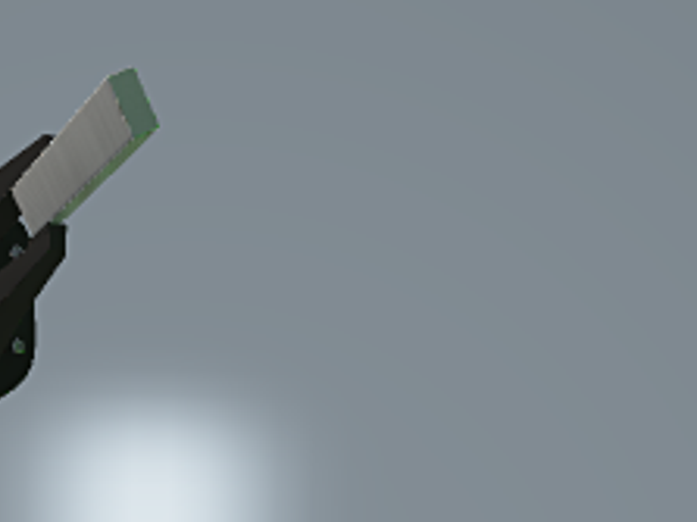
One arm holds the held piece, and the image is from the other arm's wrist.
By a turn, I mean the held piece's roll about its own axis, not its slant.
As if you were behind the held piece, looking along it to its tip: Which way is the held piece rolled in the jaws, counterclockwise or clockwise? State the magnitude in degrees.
Clockwise, 26°

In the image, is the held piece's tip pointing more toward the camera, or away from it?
Toward

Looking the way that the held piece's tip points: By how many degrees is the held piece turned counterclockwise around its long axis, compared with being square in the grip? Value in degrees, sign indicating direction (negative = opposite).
-26

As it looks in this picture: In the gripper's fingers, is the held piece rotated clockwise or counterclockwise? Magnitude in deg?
Counterclockwise, 26°

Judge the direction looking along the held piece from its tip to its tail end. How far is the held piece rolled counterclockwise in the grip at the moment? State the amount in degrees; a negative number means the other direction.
26
